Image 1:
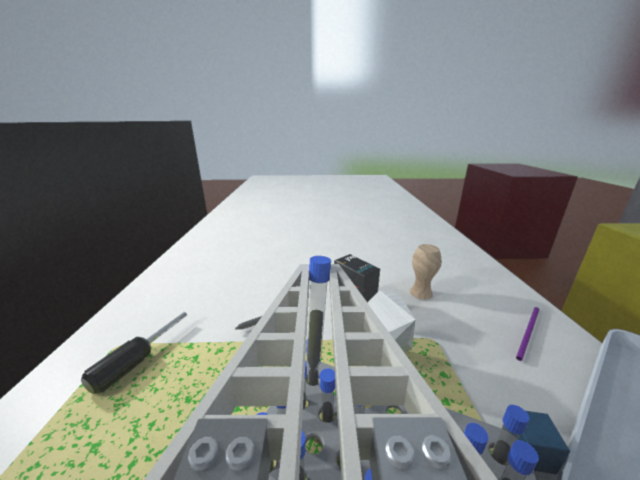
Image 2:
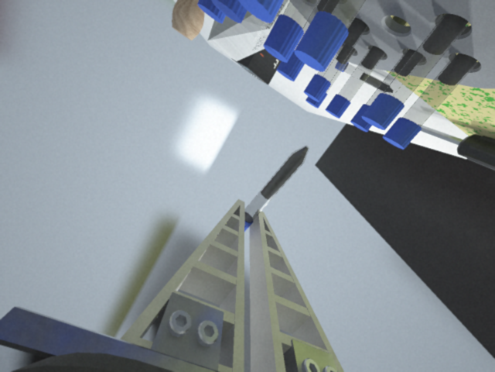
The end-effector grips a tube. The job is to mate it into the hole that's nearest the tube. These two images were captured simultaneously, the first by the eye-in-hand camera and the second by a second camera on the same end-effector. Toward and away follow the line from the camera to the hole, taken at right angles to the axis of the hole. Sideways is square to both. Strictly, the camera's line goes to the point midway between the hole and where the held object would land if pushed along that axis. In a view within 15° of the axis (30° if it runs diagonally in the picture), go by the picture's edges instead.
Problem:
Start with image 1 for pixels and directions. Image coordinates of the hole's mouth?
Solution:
(314, 443)
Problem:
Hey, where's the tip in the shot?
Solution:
(312, 371)
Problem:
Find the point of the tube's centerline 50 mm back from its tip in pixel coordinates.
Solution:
(318, 294)
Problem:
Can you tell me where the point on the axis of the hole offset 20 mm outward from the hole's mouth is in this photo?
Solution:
(313, 423)
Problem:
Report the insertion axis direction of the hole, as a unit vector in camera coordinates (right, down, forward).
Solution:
[0.00, 0.92, 0.40]
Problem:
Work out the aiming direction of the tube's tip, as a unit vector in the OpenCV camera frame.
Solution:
[-0.06, 0.95, 0.31]
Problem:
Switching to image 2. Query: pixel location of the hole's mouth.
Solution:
(395, 26)
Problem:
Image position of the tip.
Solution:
(307, 146)
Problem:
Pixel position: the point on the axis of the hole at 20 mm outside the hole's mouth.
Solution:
(363, 71)
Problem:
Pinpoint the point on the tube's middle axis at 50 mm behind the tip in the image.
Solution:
(254, 208)
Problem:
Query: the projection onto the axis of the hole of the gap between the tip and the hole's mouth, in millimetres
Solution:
62 mm
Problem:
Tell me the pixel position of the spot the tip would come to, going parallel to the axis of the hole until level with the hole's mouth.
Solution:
(391, 28)
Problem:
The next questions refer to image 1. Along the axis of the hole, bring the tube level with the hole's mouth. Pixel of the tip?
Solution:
(313, 438)
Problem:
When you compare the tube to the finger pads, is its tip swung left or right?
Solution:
left
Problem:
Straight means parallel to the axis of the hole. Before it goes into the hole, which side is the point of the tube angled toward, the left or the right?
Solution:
It's angled toward the left.
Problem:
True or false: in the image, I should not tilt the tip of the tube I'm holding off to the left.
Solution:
True
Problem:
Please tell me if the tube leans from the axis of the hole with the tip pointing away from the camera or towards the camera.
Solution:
towards
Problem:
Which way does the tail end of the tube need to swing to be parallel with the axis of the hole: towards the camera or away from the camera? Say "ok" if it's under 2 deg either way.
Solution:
towards
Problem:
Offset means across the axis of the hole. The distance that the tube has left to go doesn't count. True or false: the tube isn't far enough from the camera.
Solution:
False
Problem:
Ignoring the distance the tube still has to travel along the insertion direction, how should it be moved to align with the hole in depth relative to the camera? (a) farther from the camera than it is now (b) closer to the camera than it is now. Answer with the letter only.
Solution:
b
